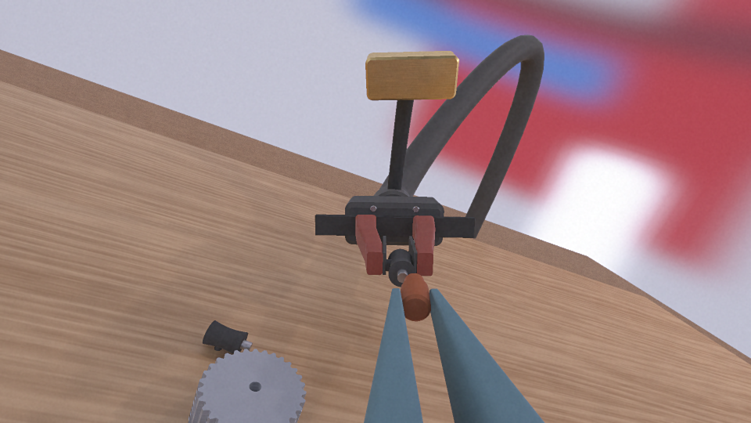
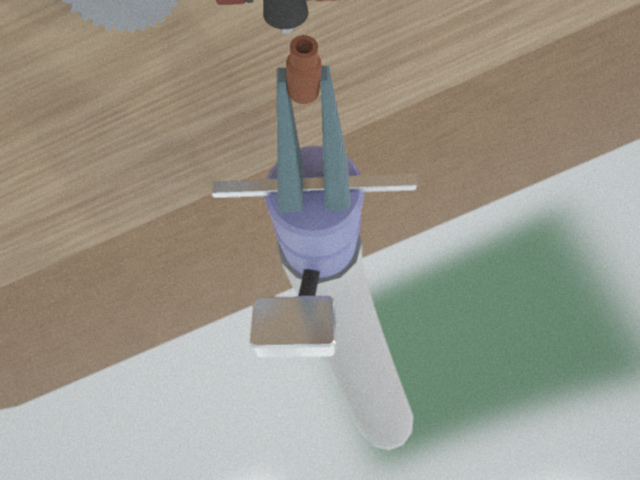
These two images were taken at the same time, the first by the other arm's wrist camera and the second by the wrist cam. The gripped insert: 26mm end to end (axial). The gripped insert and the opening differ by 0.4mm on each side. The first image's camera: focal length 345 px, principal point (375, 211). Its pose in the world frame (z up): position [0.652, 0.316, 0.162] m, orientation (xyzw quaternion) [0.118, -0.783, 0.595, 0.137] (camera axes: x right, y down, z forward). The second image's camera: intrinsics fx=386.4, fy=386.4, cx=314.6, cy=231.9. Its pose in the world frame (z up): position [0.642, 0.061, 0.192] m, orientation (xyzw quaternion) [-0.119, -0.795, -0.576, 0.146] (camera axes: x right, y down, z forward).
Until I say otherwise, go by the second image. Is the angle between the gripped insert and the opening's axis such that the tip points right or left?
Right
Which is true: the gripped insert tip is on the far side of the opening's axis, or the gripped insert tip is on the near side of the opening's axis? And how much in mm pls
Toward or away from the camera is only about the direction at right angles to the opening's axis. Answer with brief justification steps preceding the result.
The second image: tip at (287, 28), opening at (304, 46)
The first image: tip at (402, 277), opening at (414, 282)
Let g be the gap along the axis, d the offset away from the second image's camera, and s the offset to the right in the second image
s ≈ -5.4 mm
In the second image it looks 5.1 mm out along the axis: 0.69 g + 0.72 d + 0.02 s = 5.1
In the first image it looks 2.5 mm out along the axis: 0.45 g - 0.89 d - 0.08 s = 2.5
Solving: g = 6.5 mm, d = 1.0 mm
=> Far side, 1.0 mm
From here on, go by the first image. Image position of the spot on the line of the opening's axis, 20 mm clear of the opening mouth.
(413, 265)
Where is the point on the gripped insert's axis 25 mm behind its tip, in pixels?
(400, 261)
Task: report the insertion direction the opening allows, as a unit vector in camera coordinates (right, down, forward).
[-0.08, 0.26, -0.96]
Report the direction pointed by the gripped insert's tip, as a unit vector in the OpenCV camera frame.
[-0.02, 0.18, -0.98]
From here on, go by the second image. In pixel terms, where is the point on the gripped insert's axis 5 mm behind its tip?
(285, 14)
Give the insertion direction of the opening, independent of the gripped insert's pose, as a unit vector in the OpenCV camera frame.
[-0.04, 0.31, 0.95]
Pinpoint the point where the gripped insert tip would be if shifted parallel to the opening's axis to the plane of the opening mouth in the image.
(287, 43)
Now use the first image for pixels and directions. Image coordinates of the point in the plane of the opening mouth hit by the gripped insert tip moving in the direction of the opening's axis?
(402, 283)
